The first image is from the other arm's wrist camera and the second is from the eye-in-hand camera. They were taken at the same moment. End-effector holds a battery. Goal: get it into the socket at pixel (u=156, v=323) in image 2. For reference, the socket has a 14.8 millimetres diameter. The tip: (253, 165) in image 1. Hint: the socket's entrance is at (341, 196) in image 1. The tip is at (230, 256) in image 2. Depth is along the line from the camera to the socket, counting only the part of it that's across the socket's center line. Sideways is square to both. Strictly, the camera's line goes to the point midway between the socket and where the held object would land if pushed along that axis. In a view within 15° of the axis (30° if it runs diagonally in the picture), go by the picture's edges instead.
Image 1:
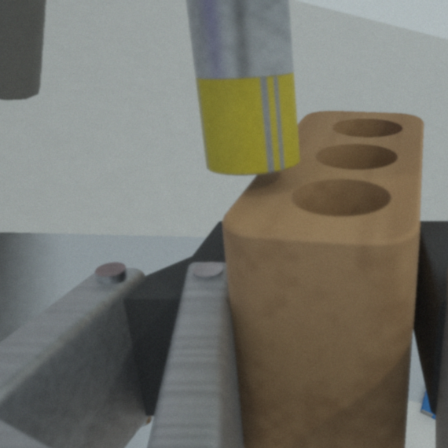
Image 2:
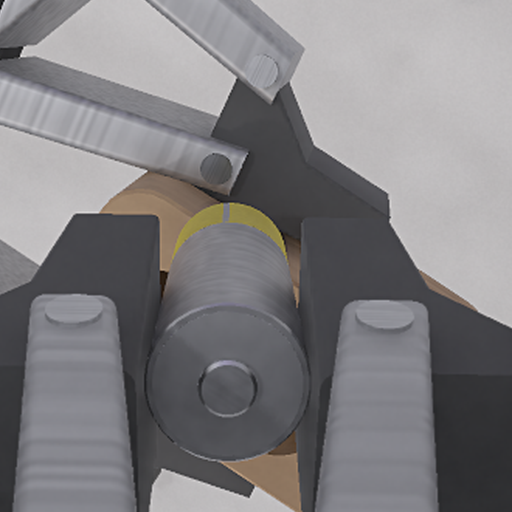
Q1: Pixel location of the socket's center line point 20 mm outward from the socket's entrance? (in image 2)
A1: (125, 370)
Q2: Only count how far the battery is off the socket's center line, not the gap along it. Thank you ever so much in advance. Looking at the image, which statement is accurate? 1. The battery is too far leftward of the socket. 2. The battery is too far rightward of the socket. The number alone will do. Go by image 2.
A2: 2
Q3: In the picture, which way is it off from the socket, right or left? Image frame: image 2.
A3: right
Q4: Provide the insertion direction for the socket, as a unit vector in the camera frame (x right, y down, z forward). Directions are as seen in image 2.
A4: [0.12, -0.18, 0.98]
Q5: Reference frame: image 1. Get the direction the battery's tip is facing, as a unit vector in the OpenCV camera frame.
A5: [0.04, 0.94, 0.33]
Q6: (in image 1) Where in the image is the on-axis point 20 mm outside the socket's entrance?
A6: (341, 57)
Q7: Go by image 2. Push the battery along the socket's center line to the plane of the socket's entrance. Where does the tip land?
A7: (232, 251)
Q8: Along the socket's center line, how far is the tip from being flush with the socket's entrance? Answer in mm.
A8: 3 mm
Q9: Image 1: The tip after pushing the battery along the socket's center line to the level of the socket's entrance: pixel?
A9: (255, 183)
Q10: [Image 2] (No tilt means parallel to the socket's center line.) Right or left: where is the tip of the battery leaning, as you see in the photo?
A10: left
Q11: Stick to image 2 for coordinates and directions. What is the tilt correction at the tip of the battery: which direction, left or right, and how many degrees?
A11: Right, 6°
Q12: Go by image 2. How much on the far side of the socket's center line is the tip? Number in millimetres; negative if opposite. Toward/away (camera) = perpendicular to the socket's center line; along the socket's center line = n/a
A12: -14
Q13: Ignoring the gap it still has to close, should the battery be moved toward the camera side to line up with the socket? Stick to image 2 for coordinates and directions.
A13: No
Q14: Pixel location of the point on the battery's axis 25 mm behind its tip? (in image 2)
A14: (229, 307)
